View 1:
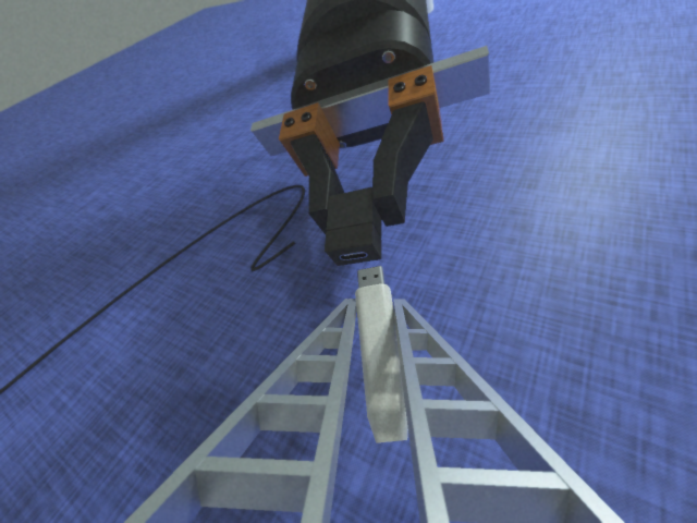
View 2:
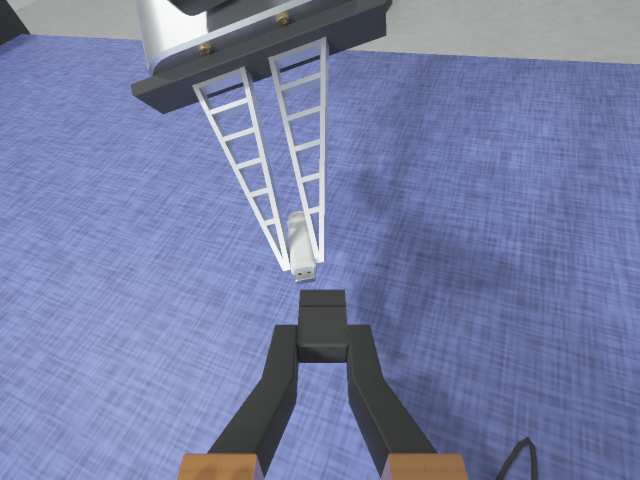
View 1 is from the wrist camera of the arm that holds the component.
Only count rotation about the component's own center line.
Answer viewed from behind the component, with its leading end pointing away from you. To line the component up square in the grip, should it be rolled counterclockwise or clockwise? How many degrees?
10.7° clockwise
